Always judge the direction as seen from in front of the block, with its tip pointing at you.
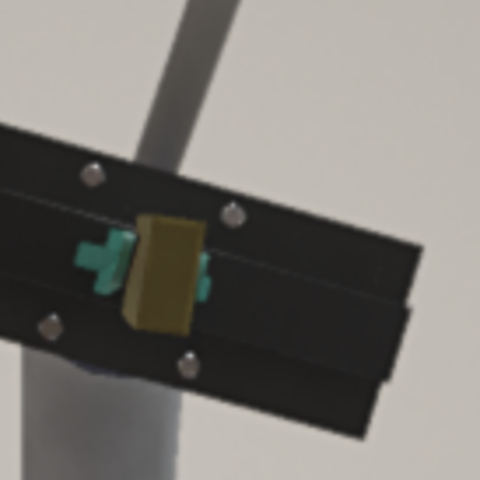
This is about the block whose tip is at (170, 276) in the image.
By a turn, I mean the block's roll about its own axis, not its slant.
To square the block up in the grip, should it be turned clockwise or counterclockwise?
Clockwise
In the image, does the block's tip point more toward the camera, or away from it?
Toward
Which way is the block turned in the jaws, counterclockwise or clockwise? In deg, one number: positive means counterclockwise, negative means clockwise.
7
